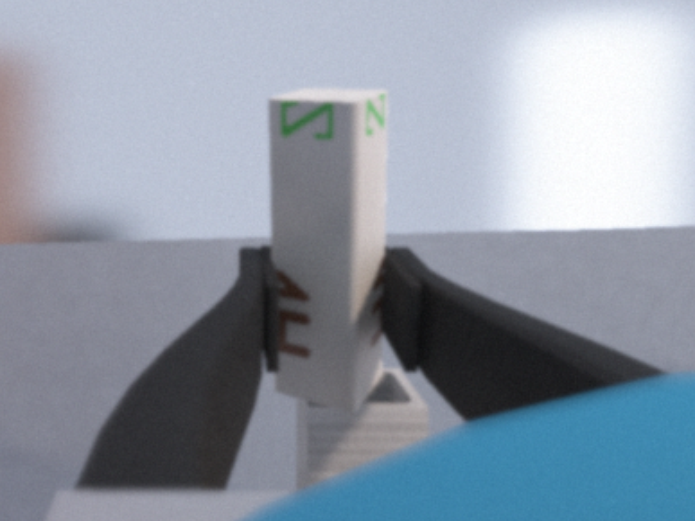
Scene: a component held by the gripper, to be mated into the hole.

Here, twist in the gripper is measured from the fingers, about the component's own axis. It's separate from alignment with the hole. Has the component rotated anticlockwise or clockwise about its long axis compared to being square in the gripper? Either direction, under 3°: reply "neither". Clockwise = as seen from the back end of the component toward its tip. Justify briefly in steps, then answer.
Across its tip, its midline runs from [290, 372] to [370, 392]
Square in the fingers, that would run from [286, 383] to [371, 380]
So it's rolled about 30° clockwise
=> clockwise
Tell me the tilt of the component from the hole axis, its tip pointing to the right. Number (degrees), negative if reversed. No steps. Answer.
0
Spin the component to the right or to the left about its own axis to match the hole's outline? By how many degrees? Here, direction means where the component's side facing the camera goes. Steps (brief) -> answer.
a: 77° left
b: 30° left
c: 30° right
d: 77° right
Across its tip, its midline runs from [290, 372] to [370, 392]
Matched to the hole, that would run from [286, 383] to [371, 380]
So it's rolled about 30° to the left
=> c
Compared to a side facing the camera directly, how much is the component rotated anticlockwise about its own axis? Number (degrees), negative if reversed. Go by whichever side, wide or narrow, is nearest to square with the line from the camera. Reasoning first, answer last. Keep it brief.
Across its tip, its midline runs from [290, 372] to [370, 392]
Square to the camera, that would run from [286, 380] to [372, 383]
So it's rolled about 22° clockwise
=> -22
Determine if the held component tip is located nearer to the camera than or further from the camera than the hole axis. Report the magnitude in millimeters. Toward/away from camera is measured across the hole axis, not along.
nearer, 4.3 mm
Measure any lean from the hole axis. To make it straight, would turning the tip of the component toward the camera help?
Yes
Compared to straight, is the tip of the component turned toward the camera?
No
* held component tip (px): [328, 381]
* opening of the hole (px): [357, 386]
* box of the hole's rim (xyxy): [307, 371, 414, 403]
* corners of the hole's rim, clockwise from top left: [307, 371], [391, 371], [414, 403], [317, 403]
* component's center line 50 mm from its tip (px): [329, 143]
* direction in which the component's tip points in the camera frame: [0.04, 0.97, 0.24]
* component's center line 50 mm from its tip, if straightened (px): [330, 139]
